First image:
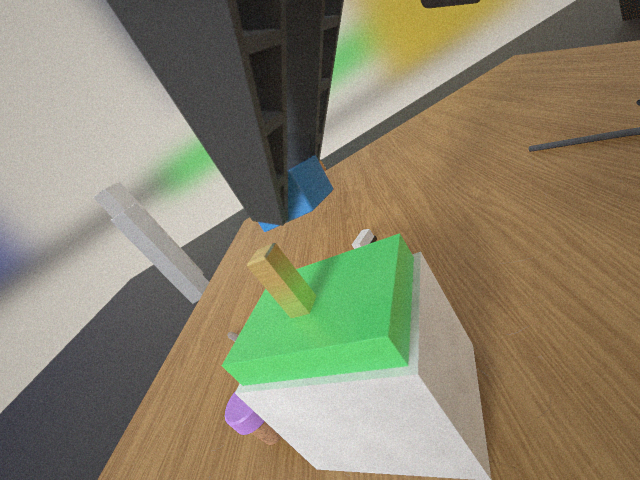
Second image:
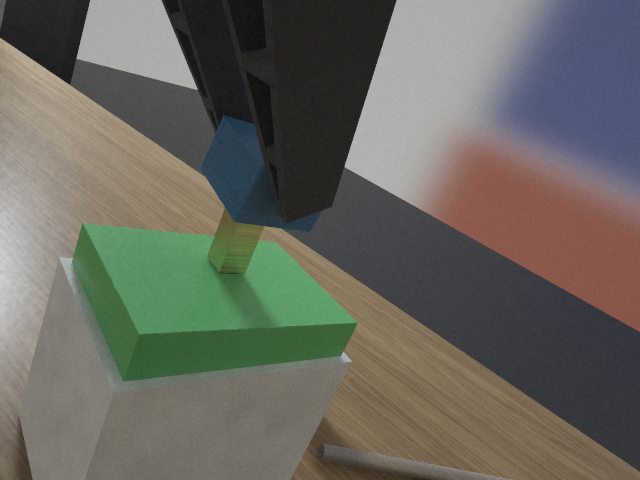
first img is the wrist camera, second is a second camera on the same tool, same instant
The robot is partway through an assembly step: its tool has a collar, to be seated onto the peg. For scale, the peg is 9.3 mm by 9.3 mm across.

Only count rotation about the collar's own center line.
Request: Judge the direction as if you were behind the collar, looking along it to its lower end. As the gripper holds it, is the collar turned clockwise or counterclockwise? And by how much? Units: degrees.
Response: Counterclockwise, 3°
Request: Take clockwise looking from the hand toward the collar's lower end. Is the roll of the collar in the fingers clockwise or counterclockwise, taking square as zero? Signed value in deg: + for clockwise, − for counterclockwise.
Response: -3
